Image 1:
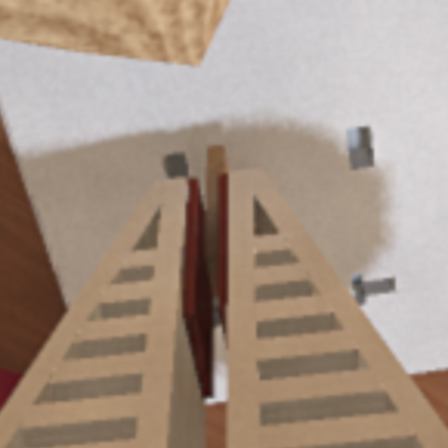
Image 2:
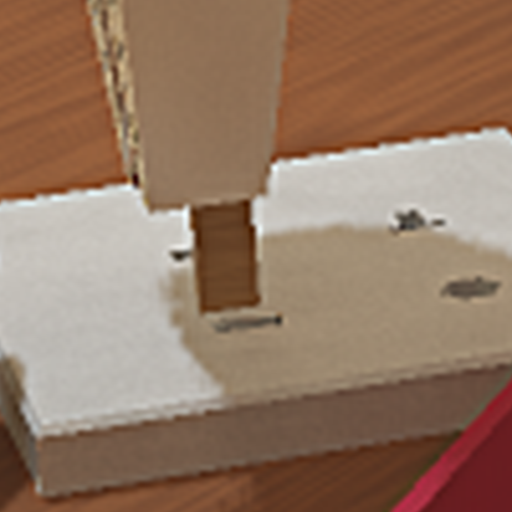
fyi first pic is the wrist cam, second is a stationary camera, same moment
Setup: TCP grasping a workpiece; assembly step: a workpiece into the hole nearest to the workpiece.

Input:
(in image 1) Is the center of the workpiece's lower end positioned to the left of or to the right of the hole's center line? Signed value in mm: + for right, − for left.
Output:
6

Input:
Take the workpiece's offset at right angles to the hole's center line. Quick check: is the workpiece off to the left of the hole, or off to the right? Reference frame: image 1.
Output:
It's off to the right.

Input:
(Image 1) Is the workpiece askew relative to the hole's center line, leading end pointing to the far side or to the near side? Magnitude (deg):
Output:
0 degrees

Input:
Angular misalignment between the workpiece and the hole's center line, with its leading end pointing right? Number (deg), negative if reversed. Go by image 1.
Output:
2
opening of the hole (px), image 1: (179, 177)
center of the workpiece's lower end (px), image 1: (219, 166)
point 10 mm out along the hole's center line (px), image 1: (180, 217)
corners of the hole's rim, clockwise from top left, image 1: (162, 157), (185, 153), (194, 197), (173, 200)
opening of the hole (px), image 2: (248, 322)
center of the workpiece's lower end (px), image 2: (228, 305)
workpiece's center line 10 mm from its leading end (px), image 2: (222, 230)
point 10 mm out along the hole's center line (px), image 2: (242, 246)
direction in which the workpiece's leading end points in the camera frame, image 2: [0.08, 0.94, 0.33]
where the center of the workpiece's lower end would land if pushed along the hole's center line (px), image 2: (228, 307)
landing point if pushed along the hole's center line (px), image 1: (219, 165)
